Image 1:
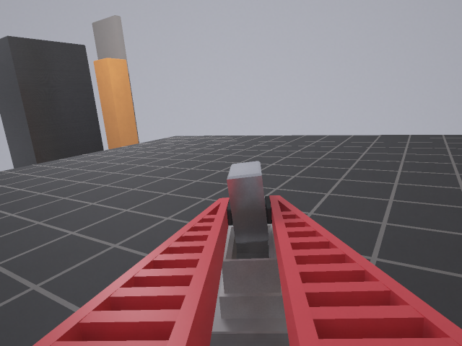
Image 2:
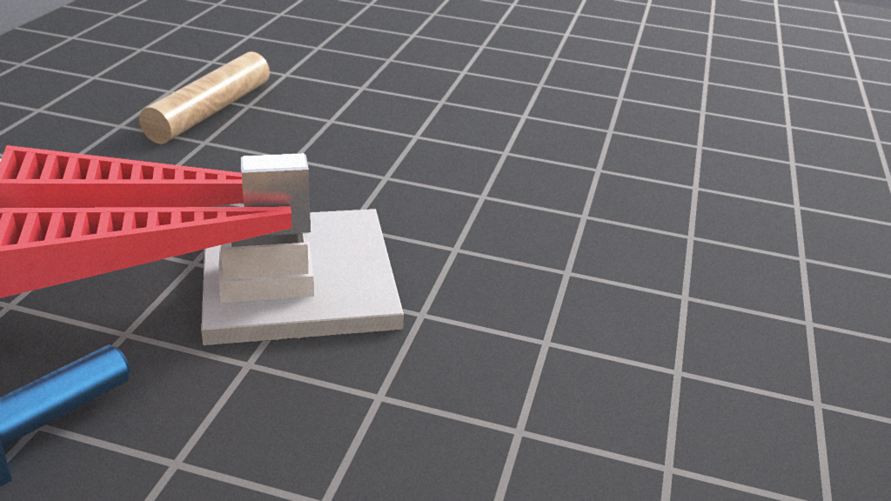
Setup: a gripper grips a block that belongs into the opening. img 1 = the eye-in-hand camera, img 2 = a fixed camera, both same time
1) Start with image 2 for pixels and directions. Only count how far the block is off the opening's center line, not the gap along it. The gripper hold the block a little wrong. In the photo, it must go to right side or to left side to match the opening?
Left side
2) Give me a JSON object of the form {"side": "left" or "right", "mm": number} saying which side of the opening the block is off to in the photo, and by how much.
{"side": "right", "mm": 6.1}
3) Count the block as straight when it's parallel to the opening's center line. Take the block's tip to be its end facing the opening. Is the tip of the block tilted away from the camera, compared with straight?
No
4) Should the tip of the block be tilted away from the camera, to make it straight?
Yes
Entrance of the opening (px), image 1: [250, 240]
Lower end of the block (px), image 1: [252, 230]
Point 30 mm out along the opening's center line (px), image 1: [246, 177]
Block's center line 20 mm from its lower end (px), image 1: [247, 190]
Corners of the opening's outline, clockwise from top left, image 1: [234, 228], [267, 227], [270, 255], [230, 256]
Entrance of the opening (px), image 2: [263, 231]
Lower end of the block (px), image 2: [278, 227]
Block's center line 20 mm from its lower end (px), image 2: [275, 185]
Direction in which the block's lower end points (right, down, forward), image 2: [-0.05, 0.86, 0.50]
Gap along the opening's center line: 2.2 mm
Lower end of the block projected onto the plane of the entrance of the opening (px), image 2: [278, 232]
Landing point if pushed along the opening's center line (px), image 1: [252, 234]
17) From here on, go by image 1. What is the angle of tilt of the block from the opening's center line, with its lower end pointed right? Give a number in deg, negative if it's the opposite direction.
3
